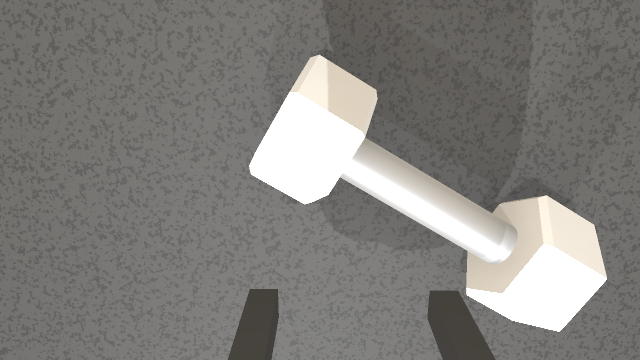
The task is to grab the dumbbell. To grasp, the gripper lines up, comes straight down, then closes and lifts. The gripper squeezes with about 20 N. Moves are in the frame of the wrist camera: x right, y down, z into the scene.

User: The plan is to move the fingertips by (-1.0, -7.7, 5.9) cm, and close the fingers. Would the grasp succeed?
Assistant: No

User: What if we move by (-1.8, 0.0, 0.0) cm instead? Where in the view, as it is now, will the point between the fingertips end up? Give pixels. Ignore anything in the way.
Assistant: (300, 303)

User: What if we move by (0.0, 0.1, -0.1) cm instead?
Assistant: (353, 307)

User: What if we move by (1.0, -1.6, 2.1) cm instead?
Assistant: (373, 246)

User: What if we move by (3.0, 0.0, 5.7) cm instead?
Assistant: (406, 269)
